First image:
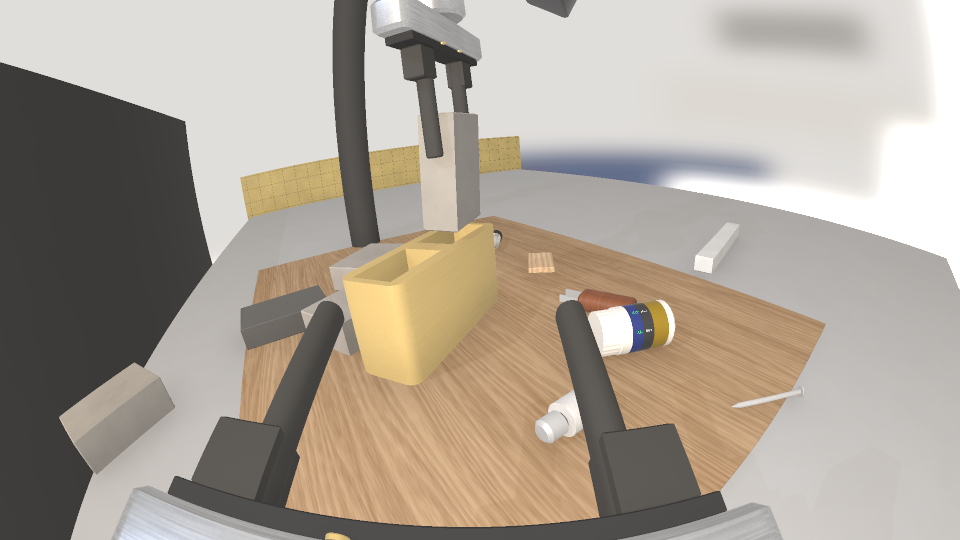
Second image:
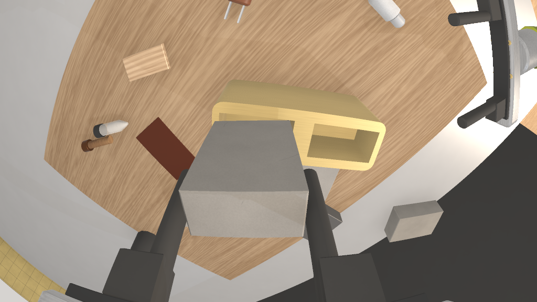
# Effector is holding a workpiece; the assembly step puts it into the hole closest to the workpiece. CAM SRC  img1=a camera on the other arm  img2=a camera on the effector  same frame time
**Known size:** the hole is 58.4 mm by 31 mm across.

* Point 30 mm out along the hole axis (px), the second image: (253, 154)
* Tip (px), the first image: (453, 222)
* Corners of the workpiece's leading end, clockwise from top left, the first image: (425, 230), (451, 214), (478, 215), (457, 232)
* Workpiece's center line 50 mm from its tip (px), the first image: (451, 161)
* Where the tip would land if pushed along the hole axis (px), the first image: (454, 232)

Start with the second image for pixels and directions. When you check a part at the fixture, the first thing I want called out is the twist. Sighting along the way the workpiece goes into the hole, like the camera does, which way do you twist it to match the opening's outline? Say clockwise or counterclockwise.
clockwise

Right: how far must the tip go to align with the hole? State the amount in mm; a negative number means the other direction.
1.7
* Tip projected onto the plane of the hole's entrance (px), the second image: (253, 132)
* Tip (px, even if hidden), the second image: (252, 137)
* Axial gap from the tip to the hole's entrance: 8.4 mm
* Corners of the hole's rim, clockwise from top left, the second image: (219, 112), (294, 120), (288, 154), (218, 147)
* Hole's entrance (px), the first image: (452, 232)
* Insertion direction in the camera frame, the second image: [-0.01, -0.50, 0.86]
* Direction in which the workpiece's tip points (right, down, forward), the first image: [0.02, 0.93, 0.38]
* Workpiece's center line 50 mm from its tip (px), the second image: (248, 172)

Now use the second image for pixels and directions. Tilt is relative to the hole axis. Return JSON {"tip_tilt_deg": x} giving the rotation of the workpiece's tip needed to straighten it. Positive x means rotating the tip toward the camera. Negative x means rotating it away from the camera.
{"tip_tilt_deg": 4}

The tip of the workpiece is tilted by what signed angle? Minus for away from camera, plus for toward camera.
-4°
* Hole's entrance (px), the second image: (255, 134)
